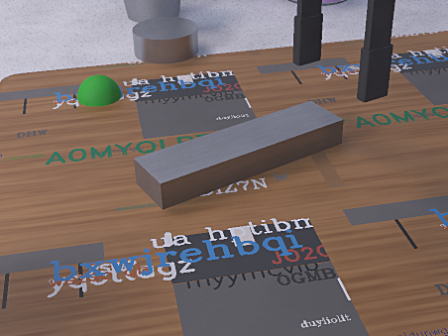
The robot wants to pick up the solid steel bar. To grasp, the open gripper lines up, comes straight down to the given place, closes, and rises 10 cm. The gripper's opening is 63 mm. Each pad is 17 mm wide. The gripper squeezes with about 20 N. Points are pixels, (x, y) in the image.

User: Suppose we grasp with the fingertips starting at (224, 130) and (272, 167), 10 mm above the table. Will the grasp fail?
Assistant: No.
